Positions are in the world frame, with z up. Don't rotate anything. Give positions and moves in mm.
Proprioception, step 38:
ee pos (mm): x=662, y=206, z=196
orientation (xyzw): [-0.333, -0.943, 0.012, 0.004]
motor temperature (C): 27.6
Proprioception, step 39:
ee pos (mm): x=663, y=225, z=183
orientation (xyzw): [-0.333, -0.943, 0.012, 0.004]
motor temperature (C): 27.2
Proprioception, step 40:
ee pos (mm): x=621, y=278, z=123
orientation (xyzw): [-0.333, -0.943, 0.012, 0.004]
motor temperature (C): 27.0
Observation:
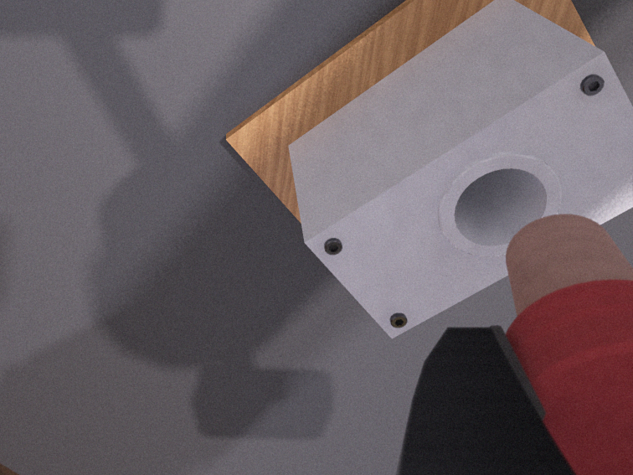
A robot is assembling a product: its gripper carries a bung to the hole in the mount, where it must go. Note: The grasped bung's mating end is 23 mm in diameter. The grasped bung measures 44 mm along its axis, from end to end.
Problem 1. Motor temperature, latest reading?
27.0 C

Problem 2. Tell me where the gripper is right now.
x=621, y=278, z=123

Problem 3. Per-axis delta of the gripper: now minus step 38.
x=-41, y=72, z=-73

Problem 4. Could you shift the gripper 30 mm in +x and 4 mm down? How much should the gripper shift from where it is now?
x=30, y=0, z=-4

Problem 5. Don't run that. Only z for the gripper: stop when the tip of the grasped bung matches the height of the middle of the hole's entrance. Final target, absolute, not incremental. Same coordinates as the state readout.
x=621, y=278, z=94
